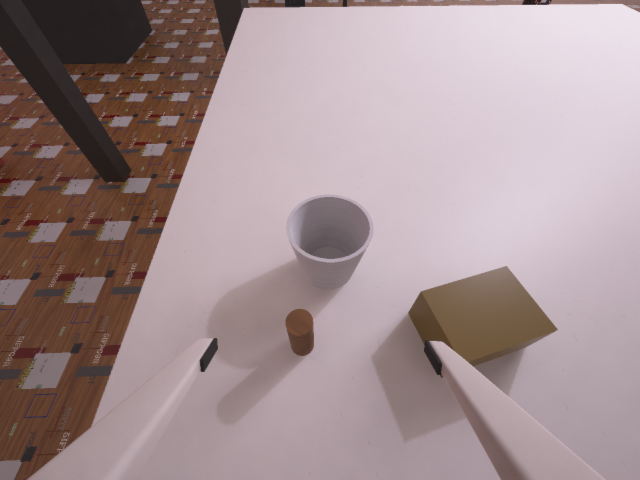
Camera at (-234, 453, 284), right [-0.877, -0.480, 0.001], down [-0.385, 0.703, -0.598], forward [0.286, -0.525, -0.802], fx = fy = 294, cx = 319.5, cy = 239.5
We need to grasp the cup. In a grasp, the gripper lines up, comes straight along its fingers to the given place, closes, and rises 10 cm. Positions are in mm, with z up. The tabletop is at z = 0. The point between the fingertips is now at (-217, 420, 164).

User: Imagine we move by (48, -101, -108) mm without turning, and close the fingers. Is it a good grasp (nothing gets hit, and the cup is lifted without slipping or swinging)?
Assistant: No.

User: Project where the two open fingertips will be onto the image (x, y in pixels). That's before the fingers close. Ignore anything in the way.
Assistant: (282, 258) and (372, 259)

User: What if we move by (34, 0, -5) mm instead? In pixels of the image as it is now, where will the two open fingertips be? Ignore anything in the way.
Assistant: (162, 310) and (347, 312)

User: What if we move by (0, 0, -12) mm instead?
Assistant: (225, 351) and (416, 354)

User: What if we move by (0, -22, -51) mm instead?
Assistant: (267, 337) and (410, 339)

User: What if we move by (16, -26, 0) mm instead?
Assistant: (228, 276) and (406, 278)

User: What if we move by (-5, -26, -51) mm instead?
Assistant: (278, 335) and (420, 337)

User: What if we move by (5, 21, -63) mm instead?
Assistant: (217, 410) and (371, 412)

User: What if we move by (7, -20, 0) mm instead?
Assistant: (235, 295) and (421, 297)

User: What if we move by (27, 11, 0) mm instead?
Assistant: (150, 334) and (352, 336)
